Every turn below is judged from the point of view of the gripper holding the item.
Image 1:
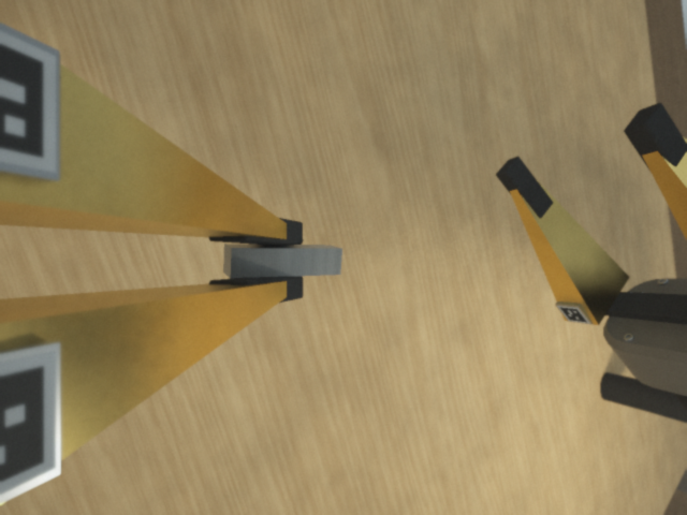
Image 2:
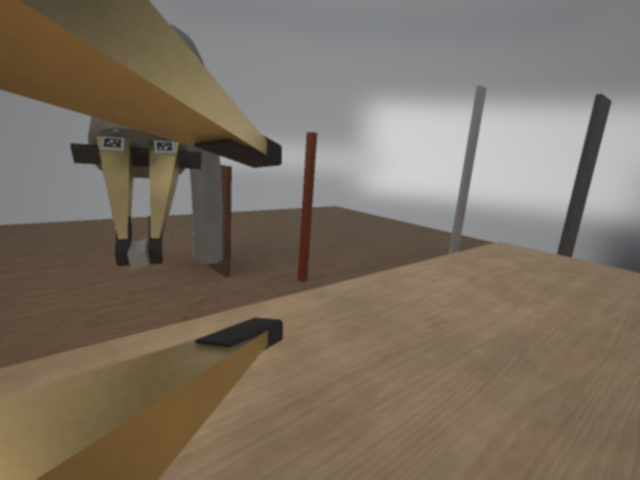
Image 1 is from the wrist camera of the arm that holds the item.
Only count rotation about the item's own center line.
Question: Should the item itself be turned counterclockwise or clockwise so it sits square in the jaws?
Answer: Counterclockwise
